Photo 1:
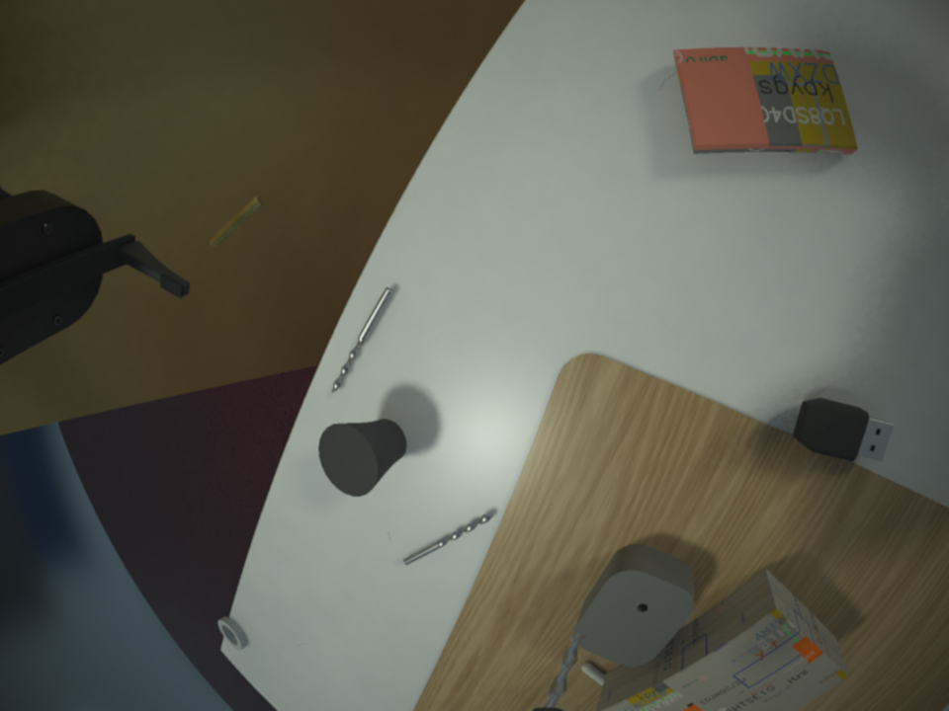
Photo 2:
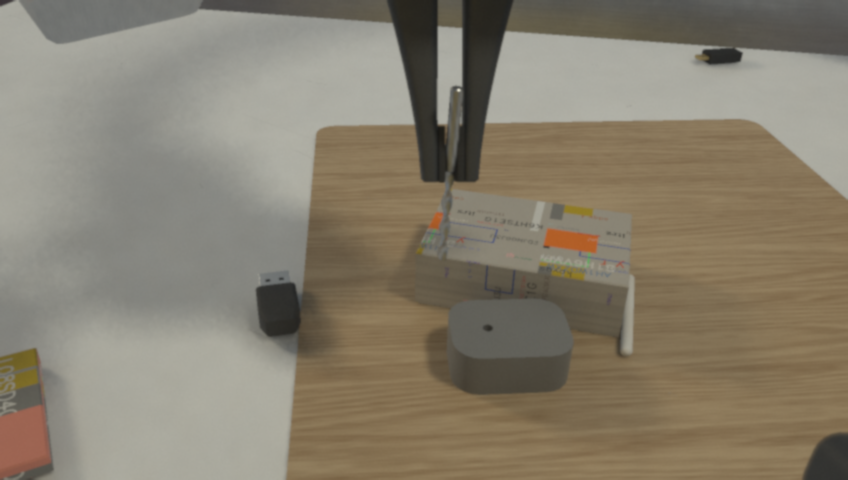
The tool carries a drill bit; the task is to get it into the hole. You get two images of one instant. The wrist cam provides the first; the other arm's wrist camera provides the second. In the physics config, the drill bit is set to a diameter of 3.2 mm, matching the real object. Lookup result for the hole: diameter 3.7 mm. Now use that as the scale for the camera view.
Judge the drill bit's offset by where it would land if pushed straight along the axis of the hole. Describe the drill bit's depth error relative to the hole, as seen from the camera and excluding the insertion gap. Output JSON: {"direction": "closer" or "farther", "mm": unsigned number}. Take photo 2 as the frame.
{"direction": "closer", "mm": 25.3}

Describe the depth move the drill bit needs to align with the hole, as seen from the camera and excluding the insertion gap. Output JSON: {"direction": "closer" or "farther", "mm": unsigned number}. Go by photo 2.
{"direction": "farther", "mm": 25.3}

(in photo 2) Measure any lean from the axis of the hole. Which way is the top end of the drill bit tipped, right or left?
It's tipped right.

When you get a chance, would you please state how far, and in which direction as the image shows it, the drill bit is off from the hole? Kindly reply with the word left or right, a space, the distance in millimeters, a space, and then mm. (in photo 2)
left 15.8 mm
